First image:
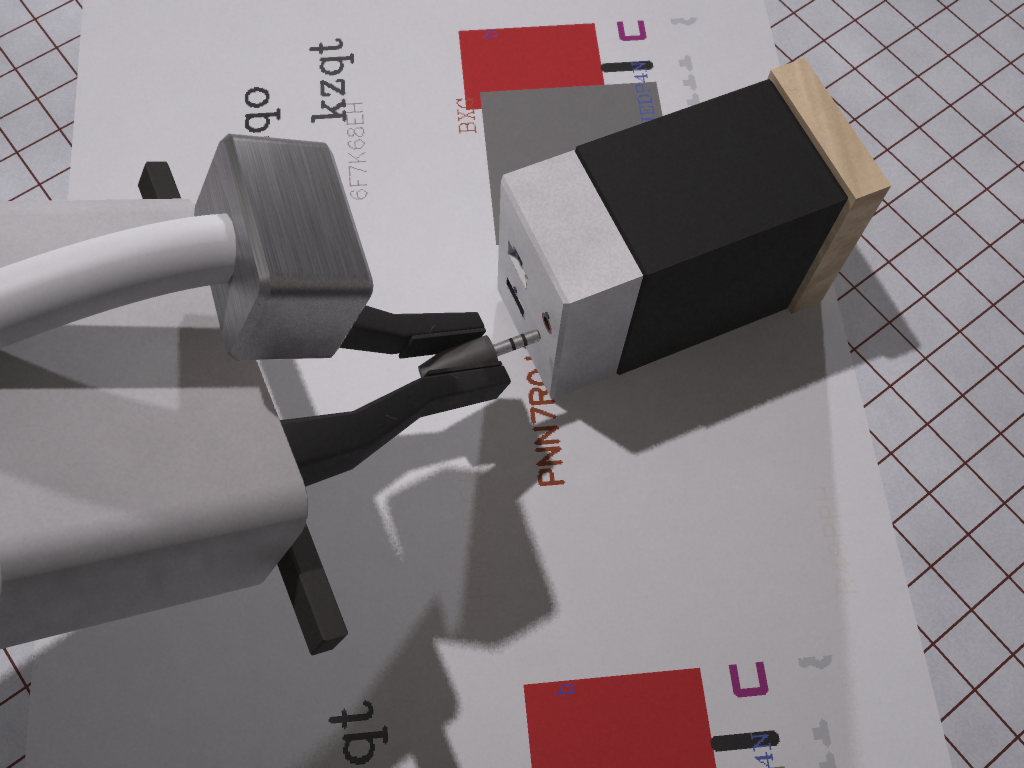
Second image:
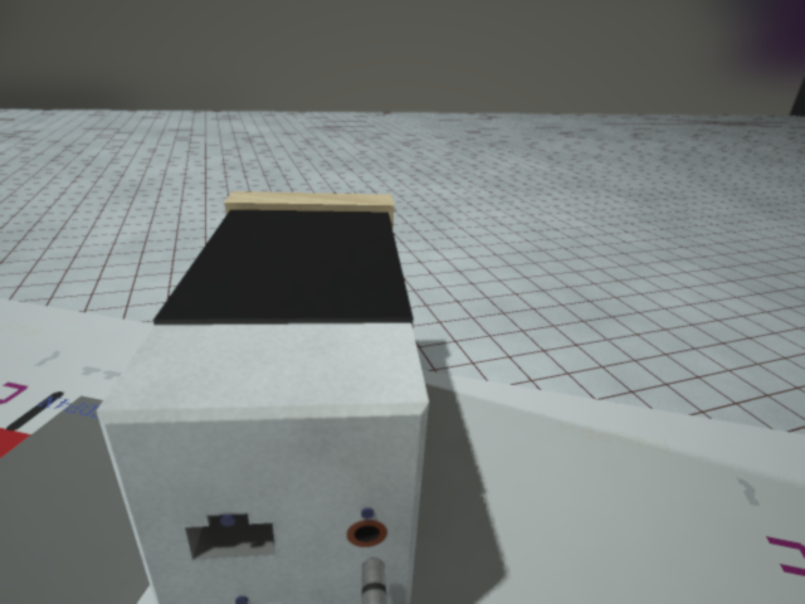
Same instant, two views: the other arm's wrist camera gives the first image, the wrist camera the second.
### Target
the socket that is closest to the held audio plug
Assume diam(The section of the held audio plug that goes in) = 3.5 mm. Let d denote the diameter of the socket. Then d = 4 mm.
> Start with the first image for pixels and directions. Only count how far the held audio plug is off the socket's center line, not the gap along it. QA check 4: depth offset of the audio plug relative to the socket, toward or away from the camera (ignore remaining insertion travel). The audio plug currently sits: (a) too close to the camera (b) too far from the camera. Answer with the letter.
b
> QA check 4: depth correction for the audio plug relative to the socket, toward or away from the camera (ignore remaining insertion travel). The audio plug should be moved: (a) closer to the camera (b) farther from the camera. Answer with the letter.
a
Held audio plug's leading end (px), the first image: (539, 334)
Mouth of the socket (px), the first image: (546, 323)
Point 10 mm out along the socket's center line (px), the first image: (513, 335)
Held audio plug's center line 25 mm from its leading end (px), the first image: (454, 365)
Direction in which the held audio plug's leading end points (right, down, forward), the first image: [0.92, -0.34, 0.19]
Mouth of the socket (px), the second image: (367, 533)
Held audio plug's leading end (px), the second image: (373, 562)
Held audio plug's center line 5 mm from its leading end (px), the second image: (374, 595)
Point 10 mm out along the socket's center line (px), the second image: (369, 599)
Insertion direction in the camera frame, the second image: [-0.10, -0.46, 0.88]
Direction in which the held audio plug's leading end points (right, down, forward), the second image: [-0.09, -0.46, 0.88]
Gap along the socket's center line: 2.6 mm
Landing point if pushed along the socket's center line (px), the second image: (372, 547)
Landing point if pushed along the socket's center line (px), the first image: (547, 331)
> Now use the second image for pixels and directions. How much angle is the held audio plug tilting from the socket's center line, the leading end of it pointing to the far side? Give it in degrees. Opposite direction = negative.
0
